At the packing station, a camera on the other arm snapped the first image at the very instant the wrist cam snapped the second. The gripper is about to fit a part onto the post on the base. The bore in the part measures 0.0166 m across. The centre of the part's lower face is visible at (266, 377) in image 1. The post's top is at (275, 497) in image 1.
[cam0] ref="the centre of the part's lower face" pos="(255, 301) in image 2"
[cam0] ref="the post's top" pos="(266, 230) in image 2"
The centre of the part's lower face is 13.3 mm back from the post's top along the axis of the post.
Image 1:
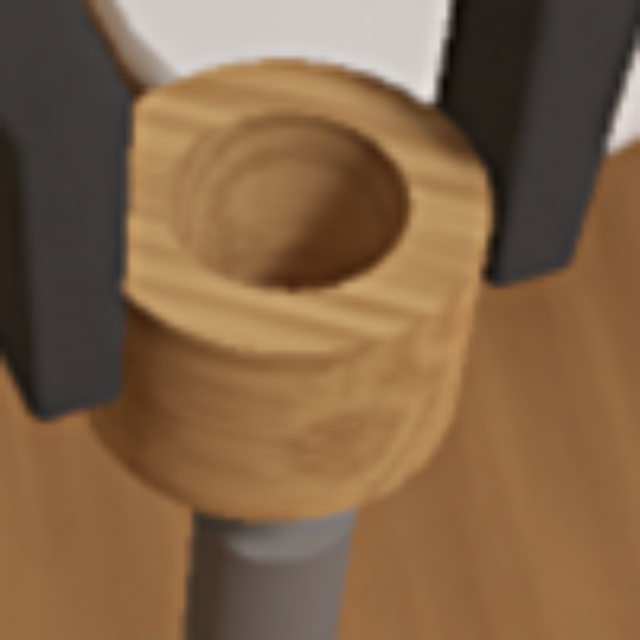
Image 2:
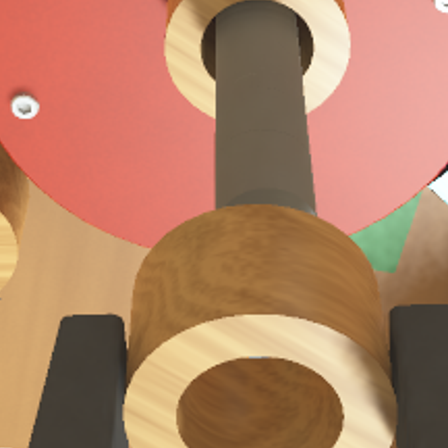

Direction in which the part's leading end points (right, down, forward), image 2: [0.05, -0.51, 0.86]
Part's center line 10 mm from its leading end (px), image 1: (277, 278)
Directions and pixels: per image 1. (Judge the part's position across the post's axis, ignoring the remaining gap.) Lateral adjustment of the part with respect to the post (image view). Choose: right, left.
Right
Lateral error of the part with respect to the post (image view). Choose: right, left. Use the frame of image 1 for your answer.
Left
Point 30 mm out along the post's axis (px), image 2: (276, 417)
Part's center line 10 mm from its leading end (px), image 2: (257, 366)
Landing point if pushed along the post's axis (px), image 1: (252, 497)
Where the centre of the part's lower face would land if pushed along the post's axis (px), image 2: (252, 226)
